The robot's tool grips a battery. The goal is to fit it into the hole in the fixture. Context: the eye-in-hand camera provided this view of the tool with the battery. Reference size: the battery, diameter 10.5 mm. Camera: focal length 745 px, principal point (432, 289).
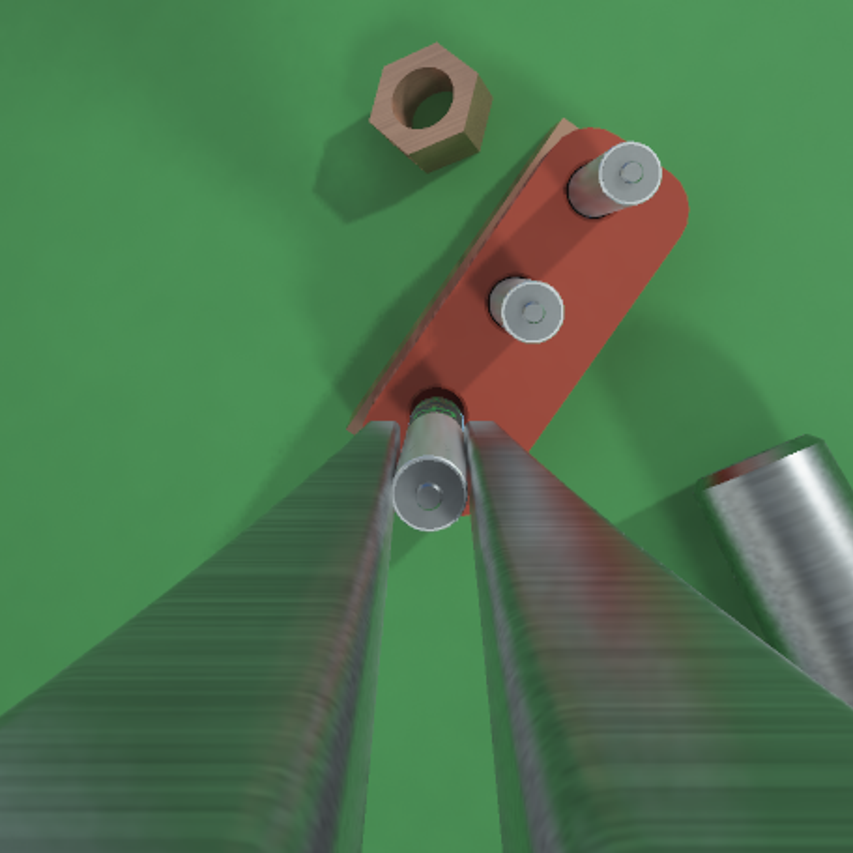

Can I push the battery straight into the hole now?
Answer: Yes. It's lined up and straight, so guide it straight in.
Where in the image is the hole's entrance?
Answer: (437, 415)
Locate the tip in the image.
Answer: (437, 423)
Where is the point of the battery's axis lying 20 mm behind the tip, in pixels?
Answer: (434, 449)
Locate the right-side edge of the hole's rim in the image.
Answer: (465, 415)
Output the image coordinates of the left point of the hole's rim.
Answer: (409, 415)
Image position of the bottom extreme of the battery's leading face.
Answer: (437, 449)
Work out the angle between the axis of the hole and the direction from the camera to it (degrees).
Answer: 11
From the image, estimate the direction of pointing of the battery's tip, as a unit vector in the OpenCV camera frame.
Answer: [0.03, -0.04, 1.00]
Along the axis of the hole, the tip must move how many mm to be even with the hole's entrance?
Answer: Hard to tell from nearly end-on: probably 2 to 18 mm. A look from the side would help.
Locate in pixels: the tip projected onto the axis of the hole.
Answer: (437, 423)
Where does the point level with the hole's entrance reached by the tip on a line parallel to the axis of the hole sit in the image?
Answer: (437, 415)
